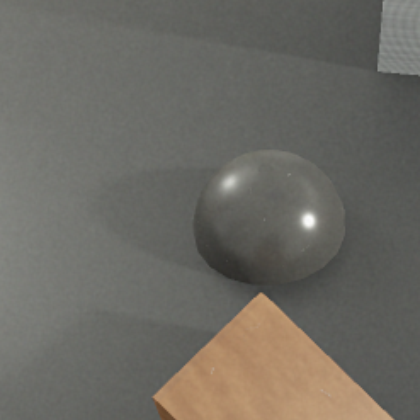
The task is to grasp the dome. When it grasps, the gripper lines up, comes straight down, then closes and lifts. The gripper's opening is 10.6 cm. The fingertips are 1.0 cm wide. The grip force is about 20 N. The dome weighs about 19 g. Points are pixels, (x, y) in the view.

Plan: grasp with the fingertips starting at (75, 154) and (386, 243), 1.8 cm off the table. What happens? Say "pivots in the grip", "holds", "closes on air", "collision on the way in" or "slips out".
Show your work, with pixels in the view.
Way in: clear.
The fingers overlap it by 0.6 cm from their tips.
They meet a corner or a slope.
That's too steep for friction to hold.
Answer: slips out
